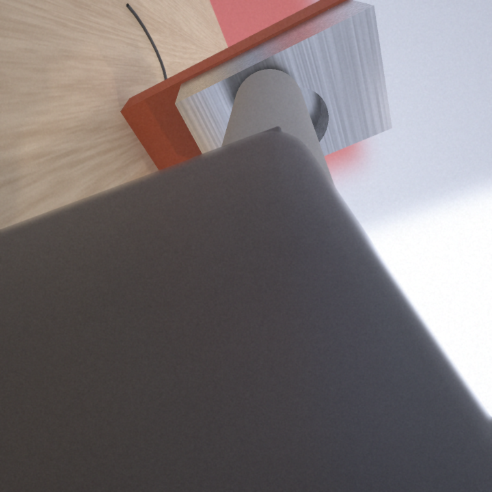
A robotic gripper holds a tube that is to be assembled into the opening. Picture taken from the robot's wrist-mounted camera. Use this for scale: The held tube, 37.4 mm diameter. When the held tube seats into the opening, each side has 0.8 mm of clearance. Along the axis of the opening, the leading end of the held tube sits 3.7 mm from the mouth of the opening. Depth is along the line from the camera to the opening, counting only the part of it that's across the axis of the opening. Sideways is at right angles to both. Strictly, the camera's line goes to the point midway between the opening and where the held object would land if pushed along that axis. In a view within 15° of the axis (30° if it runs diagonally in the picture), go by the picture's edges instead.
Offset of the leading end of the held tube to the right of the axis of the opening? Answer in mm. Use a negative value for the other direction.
-9.5
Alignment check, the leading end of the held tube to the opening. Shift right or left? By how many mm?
Right, 9.5 mm
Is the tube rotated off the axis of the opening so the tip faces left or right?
Right
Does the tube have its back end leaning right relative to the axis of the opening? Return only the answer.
No
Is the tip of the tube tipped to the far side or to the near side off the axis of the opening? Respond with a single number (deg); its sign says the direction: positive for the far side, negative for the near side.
5
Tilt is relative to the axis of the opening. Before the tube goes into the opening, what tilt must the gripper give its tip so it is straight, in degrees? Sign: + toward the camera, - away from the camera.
+5°
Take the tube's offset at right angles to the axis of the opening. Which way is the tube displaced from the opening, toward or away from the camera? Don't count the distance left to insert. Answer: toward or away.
toward
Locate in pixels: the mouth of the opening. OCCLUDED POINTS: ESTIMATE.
x=294, y=123
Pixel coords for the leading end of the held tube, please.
x=268, y=107
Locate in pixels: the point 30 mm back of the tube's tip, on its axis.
x=269, y=124
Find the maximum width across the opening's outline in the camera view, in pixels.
72 px
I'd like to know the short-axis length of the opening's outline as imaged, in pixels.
64 px
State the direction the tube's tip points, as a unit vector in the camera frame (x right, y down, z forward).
[0.05, -0.61, 0.79]
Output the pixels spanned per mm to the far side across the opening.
1.7
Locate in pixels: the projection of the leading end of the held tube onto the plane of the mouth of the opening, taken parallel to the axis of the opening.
x=267, y=105
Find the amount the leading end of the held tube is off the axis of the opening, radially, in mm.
18.9 mm
